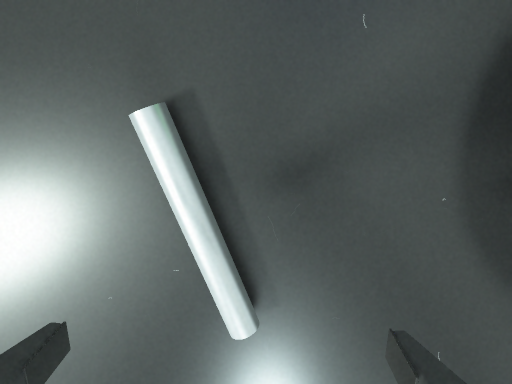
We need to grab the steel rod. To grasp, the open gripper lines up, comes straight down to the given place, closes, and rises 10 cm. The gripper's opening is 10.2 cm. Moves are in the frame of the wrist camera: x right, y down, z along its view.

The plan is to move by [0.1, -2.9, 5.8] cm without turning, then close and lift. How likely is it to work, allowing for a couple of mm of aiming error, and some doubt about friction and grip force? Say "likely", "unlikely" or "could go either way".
could go either way
